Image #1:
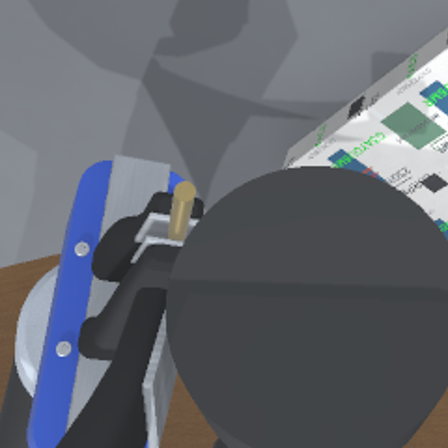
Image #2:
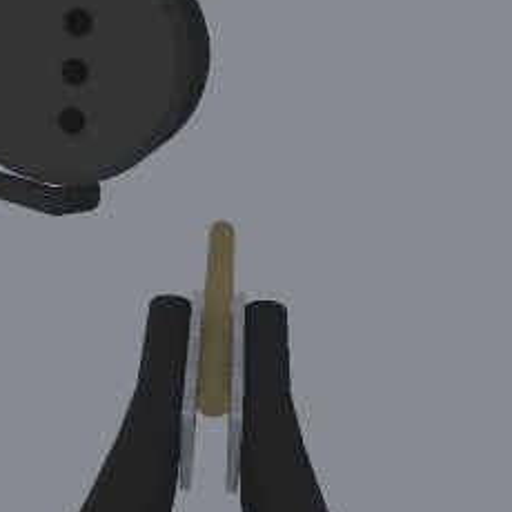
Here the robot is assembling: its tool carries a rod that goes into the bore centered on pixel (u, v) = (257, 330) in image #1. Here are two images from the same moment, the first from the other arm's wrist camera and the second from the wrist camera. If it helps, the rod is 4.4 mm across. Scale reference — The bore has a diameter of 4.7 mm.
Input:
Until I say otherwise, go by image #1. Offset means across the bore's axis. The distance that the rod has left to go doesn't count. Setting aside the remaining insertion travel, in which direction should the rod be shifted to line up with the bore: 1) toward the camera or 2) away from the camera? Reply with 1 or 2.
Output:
1
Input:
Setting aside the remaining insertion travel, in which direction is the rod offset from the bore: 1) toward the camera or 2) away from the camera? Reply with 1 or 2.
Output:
2
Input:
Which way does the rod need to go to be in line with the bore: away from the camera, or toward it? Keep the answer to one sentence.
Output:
It needs to go toward the camera.
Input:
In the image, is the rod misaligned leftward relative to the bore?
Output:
Yes
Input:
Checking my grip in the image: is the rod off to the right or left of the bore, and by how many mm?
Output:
Left, 6 mm
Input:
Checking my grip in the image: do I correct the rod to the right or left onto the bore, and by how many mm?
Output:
Right, 6 mm
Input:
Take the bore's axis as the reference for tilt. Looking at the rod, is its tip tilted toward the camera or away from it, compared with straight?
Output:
toward
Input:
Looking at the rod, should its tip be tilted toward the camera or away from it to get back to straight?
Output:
away
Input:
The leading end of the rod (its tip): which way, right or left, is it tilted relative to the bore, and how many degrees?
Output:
Right, 9°
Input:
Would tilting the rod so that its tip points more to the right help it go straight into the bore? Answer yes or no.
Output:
no
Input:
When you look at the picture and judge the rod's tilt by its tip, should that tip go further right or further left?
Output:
The tip should go further left.
